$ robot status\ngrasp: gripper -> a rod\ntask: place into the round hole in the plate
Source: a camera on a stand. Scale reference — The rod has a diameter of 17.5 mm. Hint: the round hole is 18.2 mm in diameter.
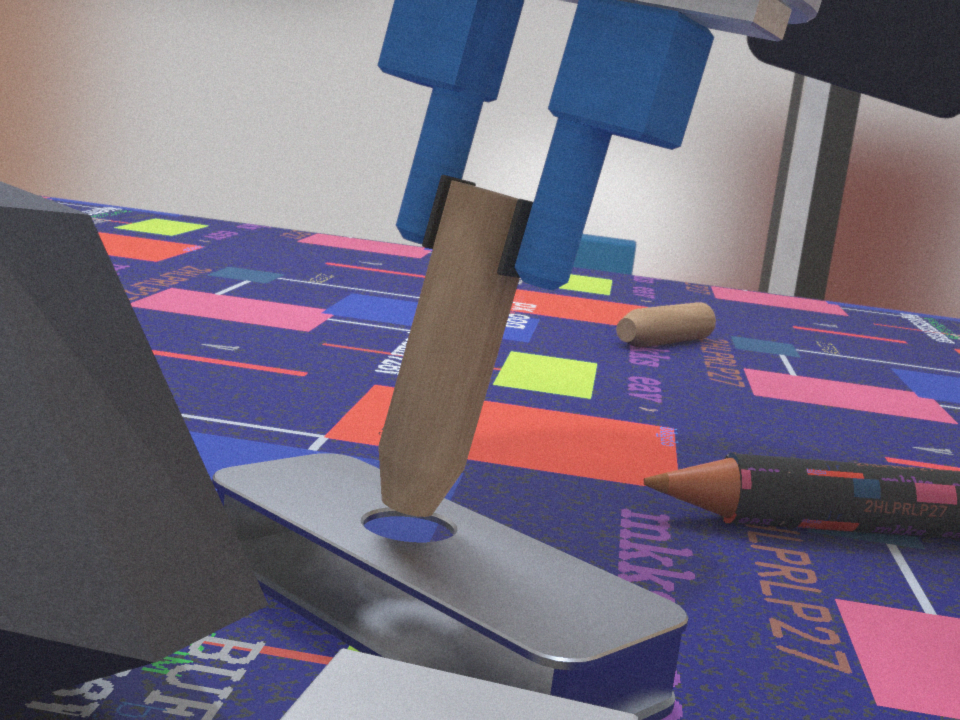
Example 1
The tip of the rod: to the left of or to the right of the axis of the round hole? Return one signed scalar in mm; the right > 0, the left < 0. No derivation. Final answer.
-0.7
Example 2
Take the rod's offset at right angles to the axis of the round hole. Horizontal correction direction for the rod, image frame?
right
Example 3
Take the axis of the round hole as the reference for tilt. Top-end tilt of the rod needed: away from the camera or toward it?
The top end needs tilting 2° toward the camera.
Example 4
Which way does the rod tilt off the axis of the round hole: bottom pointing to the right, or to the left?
left
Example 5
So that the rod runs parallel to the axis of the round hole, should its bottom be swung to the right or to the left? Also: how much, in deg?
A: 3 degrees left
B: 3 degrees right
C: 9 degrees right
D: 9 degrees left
C
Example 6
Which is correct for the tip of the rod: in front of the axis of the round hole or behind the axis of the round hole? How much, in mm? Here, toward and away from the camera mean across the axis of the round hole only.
0.5 mm in front
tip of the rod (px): (407, 506)
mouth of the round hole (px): (409, 524)
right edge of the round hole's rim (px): (454, 528)
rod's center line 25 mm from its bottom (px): (441, 386)
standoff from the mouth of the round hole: 3.9 mm
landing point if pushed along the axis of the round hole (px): (405, 524)
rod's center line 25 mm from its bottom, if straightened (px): (421, 383)
